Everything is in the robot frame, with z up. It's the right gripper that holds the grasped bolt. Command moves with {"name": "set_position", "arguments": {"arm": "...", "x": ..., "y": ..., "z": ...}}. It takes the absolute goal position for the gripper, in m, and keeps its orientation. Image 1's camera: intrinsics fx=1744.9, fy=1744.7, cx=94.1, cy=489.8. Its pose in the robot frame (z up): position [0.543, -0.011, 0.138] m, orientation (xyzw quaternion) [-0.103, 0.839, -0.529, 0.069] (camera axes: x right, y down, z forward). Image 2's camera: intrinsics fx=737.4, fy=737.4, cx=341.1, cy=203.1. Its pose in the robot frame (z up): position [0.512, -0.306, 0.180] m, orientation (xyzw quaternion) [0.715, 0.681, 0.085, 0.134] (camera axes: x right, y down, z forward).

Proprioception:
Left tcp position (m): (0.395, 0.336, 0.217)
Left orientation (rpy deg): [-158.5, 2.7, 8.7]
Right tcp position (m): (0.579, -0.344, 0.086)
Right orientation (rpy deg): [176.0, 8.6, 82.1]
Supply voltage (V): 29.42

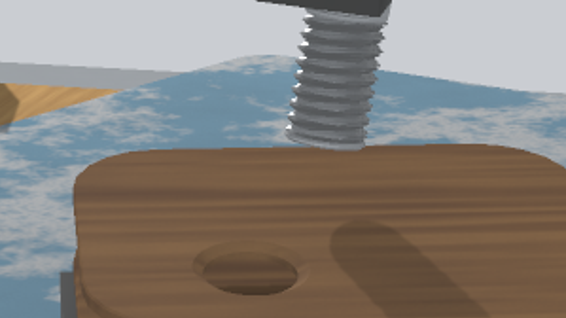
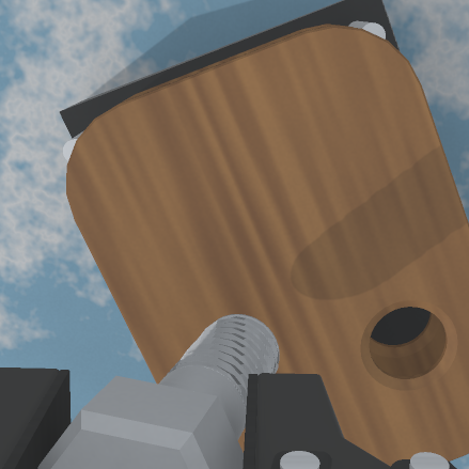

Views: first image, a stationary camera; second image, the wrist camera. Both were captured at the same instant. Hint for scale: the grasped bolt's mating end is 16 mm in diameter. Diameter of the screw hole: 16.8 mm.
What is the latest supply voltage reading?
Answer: 29.42 V

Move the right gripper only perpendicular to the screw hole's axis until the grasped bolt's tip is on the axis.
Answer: {"name": "set_position", "arguments": {"arm": "right", "x": 0.587, "y": -0.310, "z": 0.081}}
